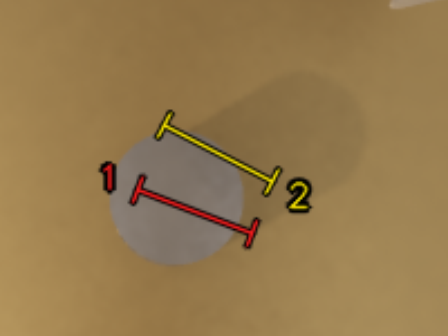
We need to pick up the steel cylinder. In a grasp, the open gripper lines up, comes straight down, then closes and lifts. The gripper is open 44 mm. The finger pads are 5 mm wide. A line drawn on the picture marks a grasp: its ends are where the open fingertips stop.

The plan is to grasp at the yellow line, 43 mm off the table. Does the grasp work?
No.
